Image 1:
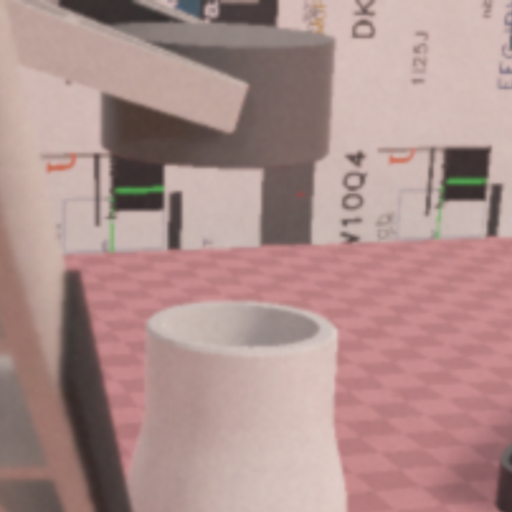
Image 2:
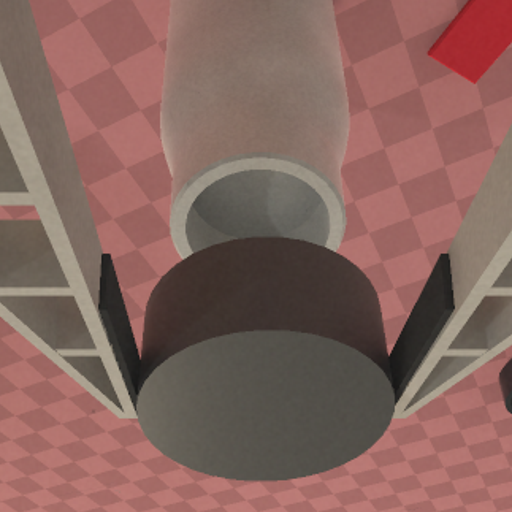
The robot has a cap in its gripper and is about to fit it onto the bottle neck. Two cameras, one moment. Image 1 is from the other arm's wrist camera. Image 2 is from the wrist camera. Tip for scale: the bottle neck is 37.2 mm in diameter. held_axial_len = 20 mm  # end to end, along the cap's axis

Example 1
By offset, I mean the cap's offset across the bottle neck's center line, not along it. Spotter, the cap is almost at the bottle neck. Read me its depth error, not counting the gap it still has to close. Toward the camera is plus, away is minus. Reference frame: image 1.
-0.7 mm

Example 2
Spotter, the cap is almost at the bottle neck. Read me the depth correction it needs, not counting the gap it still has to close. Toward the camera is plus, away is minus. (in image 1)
+0.7 mm
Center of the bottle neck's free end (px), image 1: [241, 324]
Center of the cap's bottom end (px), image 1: [215, 148]
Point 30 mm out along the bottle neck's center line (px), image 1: [247, 164]
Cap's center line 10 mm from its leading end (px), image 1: [216, 91]
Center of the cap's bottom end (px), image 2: [262, 326]
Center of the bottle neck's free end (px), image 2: [257, 230]
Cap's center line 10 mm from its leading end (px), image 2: [263, 369]
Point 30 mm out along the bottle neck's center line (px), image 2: [261, 337]
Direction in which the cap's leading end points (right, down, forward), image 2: [0.00, -0.82, 0.58]
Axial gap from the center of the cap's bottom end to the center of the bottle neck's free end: 32.5 mm
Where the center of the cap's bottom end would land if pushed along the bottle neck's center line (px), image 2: [258, 207]
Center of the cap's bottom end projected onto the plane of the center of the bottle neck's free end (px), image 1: [210, 322]
